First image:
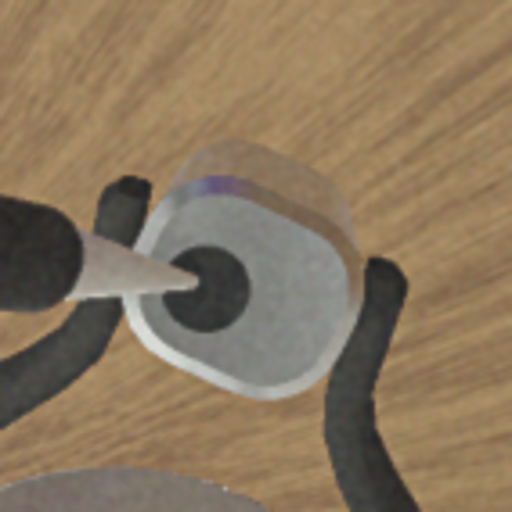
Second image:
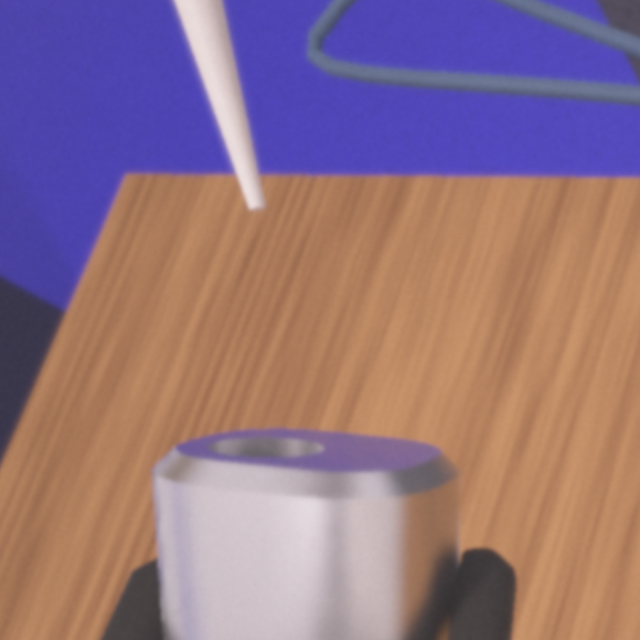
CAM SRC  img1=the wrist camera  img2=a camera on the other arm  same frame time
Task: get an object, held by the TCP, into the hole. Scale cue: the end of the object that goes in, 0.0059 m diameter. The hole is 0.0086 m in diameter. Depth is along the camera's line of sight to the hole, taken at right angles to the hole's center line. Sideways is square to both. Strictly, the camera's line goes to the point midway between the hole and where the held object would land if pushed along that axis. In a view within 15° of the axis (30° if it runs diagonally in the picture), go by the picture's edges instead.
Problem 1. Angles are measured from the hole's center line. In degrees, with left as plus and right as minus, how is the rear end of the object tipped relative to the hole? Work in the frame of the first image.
+14°
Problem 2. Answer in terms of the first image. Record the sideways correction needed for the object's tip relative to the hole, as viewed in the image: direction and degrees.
Left, 14°
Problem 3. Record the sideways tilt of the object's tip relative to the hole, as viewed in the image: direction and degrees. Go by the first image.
Right, 14°
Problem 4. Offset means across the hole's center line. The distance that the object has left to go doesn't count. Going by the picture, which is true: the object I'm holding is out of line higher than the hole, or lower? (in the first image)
higher
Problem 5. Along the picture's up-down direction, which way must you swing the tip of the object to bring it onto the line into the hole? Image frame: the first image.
Upward
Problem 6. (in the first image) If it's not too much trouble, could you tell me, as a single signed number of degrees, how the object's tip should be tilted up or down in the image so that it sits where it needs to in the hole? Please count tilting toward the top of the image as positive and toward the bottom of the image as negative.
+12°
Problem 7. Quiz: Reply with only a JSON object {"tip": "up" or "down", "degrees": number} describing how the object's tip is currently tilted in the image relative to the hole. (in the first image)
{"tip": "down", "degrees": 12}
